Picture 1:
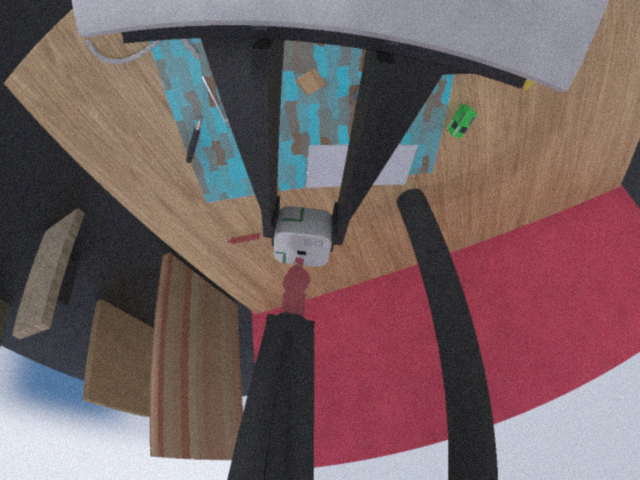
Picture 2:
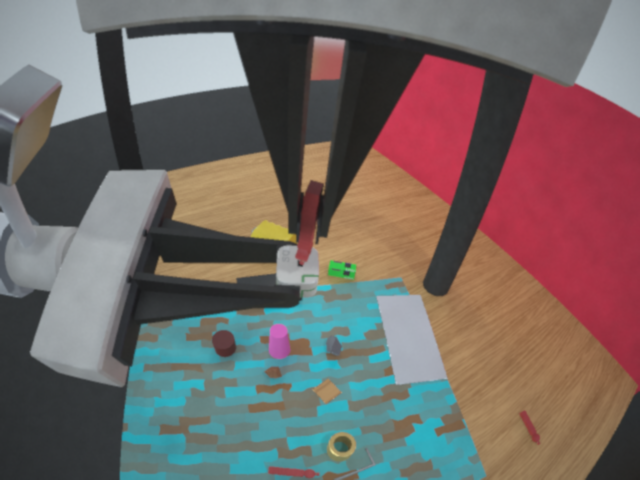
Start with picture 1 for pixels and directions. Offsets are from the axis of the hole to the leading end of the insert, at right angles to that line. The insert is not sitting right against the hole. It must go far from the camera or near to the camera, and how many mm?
Near to the camera, by 1.2 mm.

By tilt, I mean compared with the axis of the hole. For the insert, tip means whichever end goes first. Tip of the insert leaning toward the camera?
Yes

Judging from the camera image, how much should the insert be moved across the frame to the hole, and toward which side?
0.8 mm toward the right
